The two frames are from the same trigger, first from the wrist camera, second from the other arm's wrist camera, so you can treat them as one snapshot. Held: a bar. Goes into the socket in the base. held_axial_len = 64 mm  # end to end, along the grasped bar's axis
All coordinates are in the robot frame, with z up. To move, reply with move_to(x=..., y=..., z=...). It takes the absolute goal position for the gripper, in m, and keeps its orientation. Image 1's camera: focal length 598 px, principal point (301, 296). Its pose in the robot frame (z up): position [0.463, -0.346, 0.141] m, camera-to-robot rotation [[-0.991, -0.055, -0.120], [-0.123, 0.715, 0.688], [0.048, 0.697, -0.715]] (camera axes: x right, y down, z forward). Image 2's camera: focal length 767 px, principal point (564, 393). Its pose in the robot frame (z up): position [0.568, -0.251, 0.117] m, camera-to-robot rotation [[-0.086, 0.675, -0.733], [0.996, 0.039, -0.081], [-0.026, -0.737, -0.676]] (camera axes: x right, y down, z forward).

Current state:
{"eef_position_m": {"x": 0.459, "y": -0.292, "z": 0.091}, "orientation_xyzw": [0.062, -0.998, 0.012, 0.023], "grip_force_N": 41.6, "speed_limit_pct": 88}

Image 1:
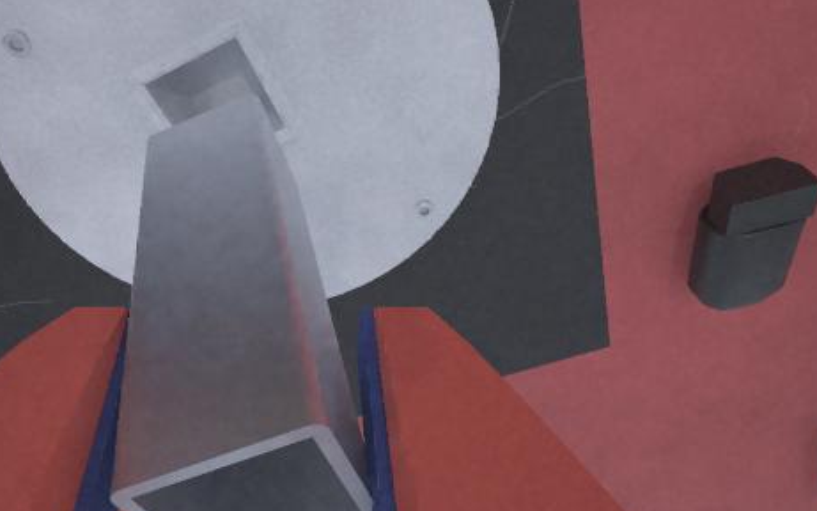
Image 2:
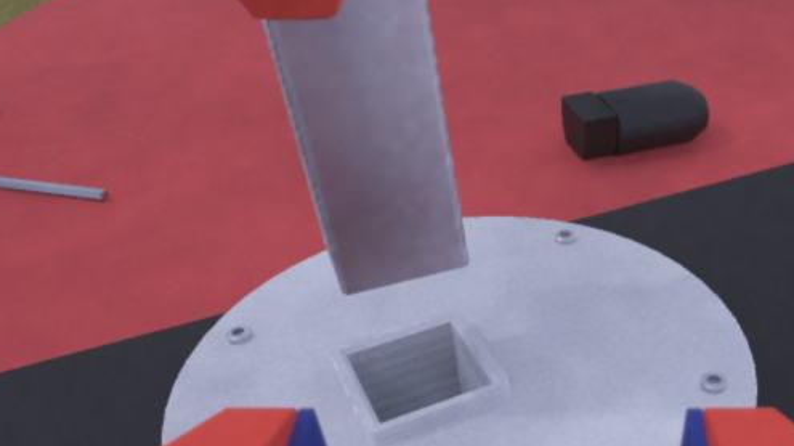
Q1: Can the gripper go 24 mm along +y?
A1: move_to(x=0.459, y=-0.268, z=0.091)
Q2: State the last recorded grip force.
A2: 41.6 N
